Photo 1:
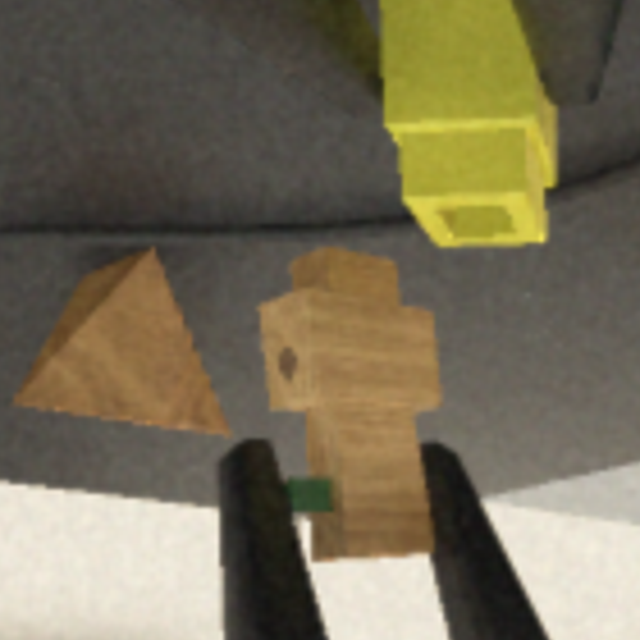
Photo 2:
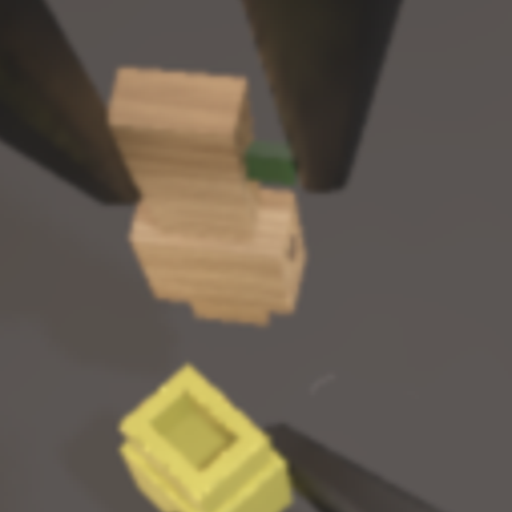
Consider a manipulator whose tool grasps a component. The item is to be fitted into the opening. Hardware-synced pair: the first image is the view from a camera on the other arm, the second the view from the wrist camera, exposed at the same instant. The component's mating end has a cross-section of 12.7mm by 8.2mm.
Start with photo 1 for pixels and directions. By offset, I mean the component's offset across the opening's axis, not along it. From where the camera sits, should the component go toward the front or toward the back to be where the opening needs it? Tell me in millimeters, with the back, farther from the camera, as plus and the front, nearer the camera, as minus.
-17 mm
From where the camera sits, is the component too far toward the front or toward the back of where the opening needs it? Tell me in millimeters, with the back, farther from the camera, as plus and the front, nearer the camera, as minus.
+17 mm
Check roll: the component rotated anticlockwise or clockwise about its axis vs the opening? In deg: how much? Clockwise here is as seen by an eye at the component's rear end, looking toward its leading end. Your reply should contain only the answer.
35 degrees anticlockwise
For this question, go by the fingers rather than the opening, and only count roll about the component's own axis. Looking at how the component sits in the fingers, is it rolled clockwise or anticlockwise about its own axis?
Clockwise
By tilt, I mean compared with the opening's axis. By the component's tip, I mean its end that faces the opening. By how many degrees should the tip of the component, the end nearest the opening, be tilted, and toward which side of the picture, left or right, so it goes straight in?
4° to the right
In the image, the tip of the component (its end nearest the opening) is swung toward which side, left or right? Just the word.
left
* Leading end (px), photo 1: (343, 260)
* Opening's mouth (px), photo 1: (478, 223)
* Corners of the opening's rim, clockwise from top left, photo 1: (434, 208), (504, 205), (519, 237), (455, 239)
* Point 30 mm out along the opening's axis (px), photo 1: (484, 454)
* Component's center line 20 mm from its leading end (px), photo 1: (358, 400)
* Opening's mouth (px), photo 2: (193, 430)
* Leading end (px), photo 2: (237, 300)
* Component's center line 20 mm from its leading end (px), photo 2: (212, 221)
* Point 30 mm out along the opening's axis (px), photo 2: (154, 316)
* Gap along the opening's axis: 1 mm
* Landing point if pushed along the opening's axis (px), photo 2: (237, 302)
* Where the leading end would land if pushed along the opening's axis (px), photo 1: (343, 256)
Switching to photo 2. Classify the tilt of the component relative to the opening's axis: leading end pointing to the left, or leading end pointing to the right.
Right
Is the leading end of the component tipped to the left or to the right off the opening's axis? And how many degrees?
4 degrees right
